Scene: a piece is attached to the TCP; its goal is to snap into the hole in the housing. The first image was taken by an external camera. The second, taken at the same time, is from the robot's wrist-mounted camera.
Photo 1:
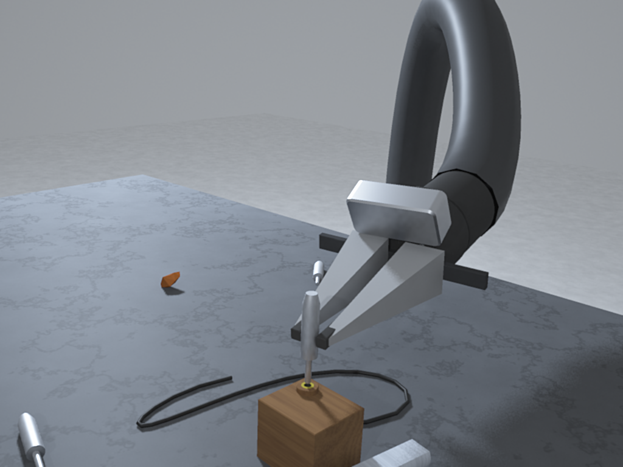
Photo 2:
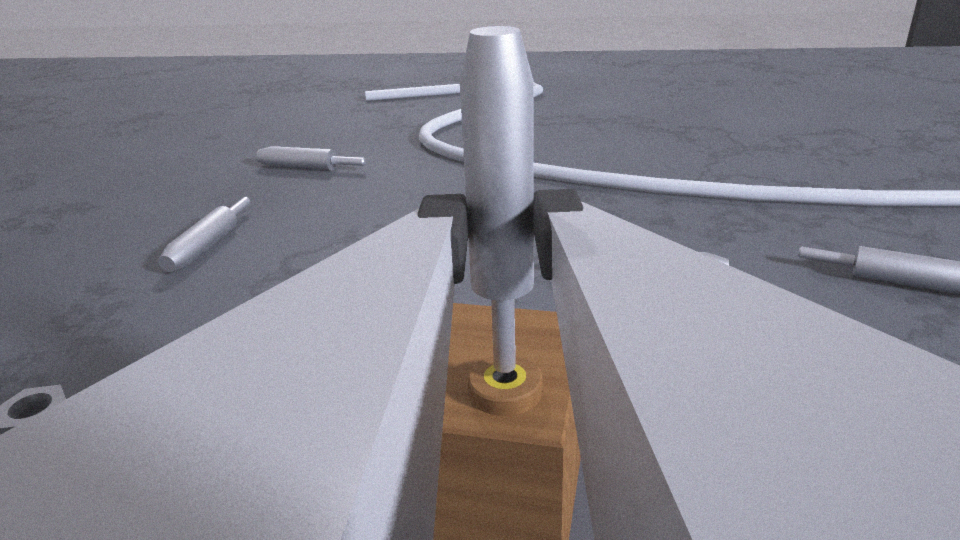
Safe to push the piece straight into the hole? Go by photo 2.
Yes. It's lined up and straight, so push it straight in.
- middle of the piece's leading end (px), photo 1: (307, 382)
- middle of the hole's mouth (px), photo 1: (307, 385)
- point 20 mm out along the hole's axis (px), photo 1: (308, 355)
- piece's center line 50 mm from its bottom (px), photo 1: (311, 307)
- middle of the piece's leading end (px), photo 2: (504, 368)
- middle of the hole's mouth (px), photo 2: (505, 375)
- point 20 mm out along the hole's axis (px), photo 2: (501, 281)
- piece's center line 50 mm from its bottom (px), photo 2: (496, 95)
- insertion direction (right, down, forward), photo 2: [0.04, 0.87, 0.50]
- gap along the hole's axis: 1.7 mm
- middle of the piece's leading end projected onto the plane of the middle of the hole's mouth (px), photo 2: (504, 375)
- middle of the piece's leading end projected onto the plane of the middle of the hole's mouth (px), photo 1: (307, 385)
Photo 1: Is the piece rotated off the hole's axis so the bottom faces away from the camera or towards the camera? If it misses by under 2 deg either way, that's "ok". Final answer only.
ok
